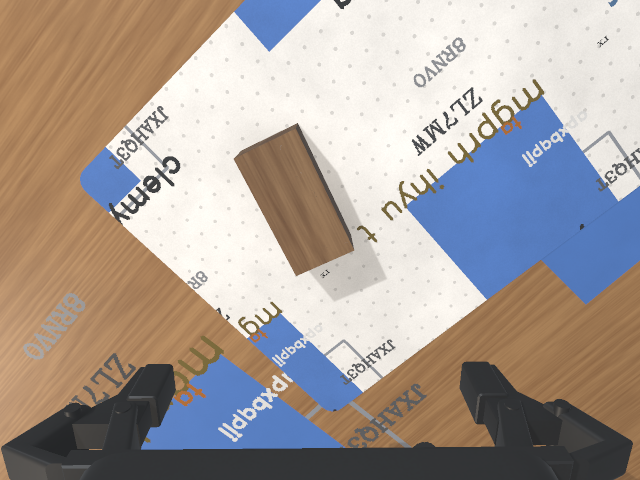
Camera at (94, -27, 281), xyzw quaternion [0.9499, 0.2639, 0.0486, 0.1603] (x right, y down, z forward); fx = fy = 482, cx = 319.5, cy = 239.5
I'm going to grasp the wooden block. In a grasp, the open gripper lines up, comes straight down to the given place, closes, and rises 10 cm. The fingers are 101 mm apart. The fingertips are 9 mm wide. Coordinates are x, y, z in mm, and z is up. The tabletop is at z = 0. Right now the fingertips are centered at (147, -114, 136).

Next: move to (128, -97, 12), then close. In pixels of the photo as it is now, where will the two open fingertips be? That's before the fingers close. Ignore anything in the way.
(216, 213) and (391, 212)

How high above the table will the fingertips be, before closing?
12 mm

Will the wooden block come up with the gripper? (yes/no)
yes

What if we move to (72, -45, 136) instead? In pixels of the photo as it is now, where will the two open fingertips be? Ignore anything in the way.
(40, 85) and (394, 84)

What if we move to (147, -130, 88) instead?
(188, 340) and (410, 338)

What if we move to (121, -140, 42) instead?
(158, 287) and (344, 286)

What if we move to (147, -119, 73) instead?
(207, 305) and (417, 304)

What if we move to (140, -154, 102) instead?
(141, 390) and (370, 388)

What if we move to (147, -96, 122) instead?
(206, 319) and (478, 317)

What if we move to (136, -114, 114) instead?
(164, 331) and (421, 329)

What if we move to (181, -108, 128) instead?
(269, 393) and (536, 391)
